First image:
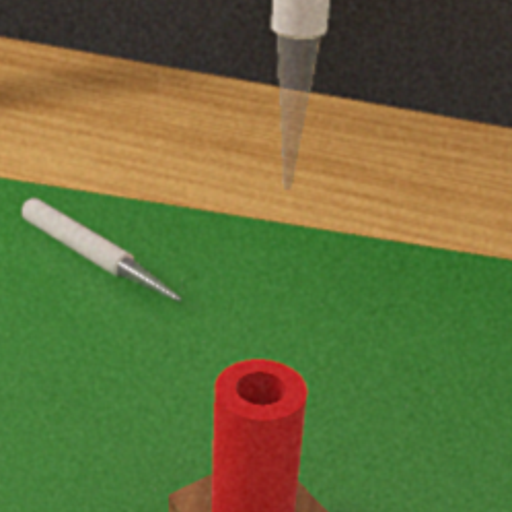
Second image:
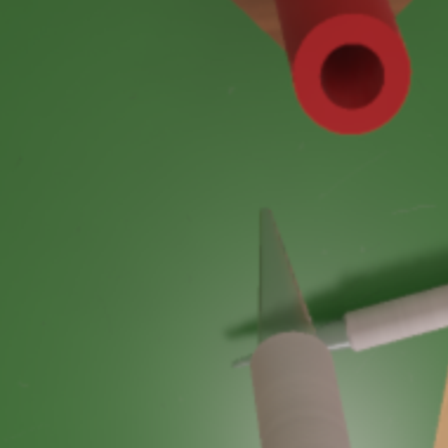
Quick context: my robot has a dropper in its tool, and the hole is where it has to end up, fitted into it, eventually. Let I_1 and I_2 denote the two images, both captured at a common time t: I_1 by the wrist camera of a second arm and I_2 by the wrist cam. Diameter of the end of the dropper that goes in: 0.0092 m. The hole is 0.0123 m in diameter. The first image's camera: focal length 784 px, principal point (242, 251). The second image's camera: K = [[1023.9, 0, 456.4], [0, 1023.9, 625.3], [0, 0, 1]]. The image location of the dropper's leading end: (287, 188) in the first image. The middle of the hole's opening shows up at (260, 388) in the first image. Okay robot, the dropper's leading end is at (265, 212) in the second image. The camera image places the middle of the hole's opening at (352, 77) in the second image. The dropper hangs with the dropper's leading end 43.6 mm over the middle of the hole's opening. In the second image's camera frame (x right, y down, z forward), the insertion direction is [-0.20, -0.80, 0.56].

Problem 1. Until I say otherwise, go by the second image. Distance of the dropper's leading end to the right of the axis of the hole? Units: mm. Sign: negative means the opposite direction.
-20
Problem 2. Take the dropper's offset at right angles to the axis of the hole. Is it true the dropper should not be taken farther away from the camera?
No
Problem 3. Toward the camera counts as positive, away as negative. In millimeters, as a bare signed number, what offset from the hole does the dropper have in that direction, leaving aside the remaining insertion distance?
4
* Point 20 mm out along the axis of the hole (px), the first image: (265, 319)
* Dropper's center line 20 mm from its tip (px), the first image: (293, 106)
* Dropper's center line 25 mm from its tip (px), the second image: (282, 310)
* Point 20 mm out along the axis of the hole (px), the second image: (369, 133)
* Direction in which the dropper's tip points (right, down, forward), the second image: [-0.20, -0.80, 0.56]
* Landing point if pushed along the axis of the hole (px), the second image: (242, 76)
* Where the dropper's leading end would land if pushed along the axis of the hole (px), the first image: (276, 339)
